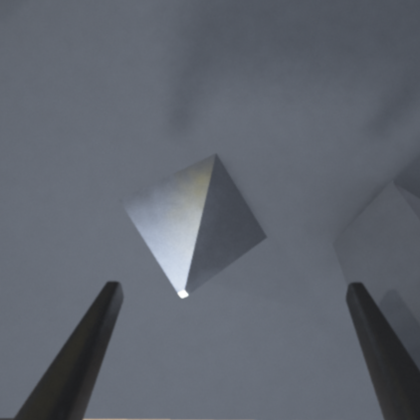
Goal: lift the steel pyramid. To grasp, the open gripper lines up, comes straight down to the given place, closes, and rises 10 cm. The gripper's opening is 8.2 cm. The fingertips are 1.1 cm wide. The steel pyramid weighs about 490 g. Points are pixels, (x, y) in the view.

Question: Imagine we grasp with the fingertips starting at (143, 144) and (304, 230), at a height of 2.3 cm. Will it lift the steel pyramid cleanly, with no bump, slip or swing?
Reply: No.
